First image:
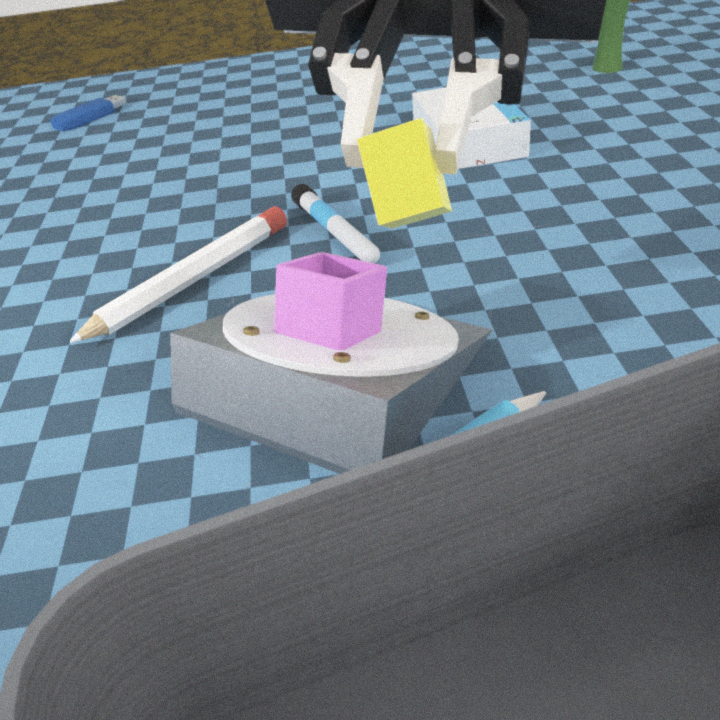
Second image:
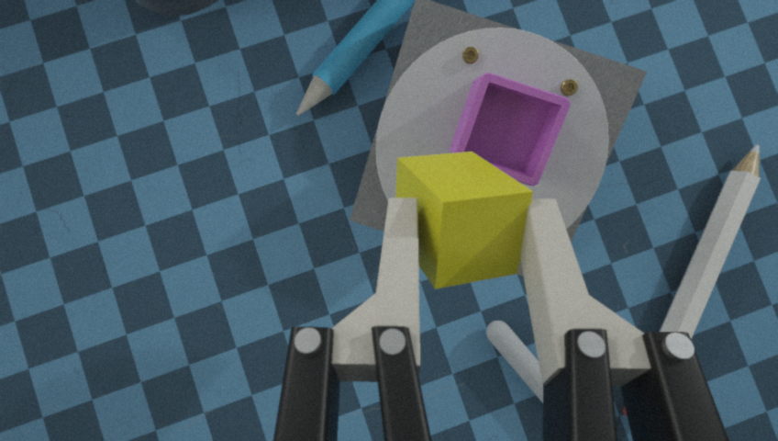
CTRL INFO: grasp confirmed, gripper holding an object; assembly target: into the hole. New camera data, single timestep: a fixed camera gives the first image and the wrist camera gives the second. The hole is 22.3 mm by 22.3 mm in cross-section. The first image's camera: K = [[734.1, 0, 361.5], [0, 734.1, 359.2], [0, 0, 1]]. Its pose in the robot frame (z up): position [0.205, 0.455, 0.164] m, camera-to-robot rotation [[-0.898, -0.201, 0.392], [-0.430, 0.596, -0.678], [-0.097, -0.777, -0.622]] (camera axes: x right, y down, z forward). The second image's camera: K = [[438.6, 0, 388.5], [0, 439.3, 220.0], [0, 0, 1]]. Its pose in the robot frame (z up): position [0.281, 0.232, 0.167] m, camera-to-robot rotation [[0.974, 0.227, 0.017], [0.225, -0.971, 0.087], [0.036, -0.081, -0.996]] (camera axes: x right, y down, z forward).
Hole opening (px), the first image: (333, 265)
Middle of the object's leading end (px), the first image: (416, 218)
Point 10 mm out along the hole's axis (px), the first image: (335, 235)
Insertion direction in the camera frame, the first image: [-0.08, 0.93, 0.36]
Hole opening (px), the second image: (511, 130)
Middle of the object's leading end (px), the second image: (432, 191)
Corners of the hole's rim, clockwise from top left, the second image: (489, 81), (561, 105), (532, 177), (462, 155)
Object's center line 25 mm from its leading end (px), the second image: (476, 234)
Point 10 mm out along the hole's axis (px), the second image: (518, 132)
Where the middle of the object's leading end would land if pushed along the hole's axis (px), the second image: (431, 182)
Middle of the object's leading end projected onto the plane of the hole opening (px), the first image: (411, 264)
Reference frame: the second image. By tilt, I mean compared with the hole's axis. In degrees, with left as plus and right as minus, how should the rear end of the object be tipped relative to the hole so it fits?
+22°
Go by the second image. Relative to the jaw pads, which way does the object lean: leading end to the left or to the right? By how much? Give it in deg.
Left, 20°
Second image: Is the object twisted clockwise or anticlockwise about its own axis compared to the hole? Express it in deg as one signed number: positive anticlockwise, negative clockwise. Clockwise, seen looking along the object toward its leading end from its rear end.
17
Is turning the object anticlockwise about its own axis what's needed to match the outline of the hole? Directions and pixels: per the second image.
No
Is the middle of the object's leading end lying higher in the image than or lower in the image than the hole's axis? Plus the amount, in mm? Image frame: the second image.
Lower, 15.8 mm
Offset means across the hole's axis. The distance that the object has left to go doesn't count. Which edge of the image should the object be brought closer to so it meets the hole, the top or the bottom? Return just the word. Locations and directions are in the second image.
top
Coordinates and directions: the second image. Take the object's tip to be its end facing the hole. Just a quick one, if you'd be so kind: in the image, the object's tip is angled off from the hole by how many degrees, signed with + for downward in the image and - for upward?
-13°
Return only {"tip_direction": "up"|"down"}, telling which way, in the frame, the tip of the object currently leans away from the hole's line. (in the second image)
{"tip_direction": "up"}
